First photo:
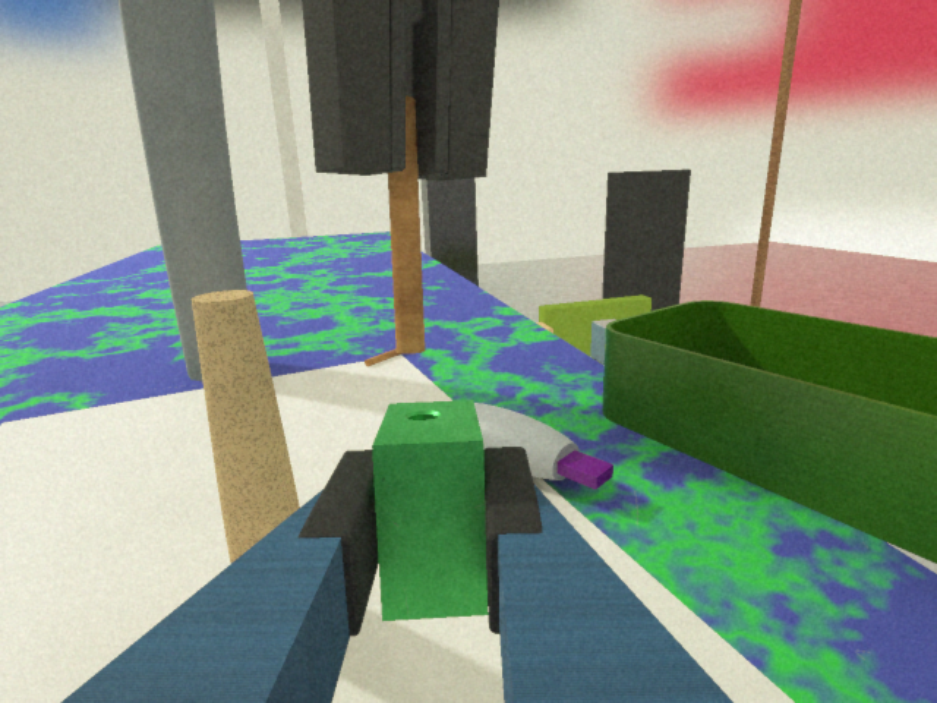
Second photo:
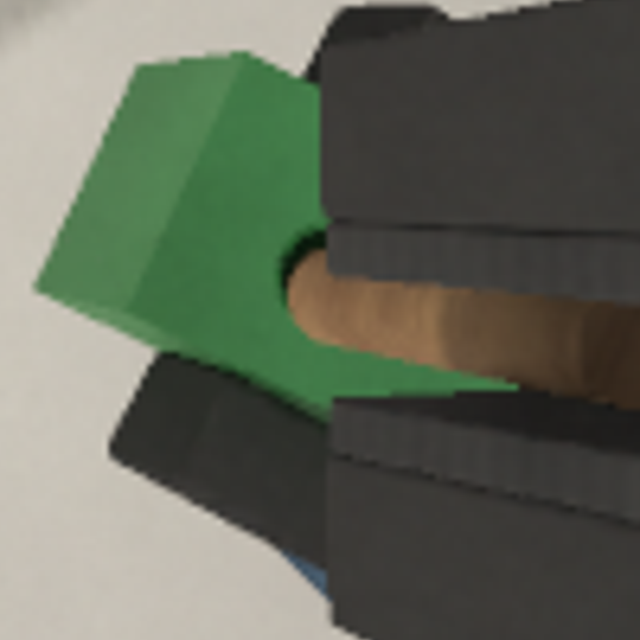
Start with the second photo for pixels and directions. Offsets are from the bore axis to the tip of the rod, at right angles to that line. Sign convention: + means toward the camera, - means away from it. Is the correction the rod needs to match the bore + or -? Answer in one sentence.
The correction is -.
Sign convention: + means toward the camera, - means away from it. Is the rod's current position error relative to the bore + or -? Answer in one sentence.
The error is +.
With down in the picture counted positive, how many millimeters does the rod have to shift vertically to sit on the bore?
-1.0 mm
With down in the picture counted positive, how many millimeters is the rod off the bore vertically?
1.0 mm
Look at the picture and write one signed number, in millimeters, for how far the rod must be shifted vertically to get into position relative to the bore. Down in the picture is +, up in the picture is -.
-1.0 mm
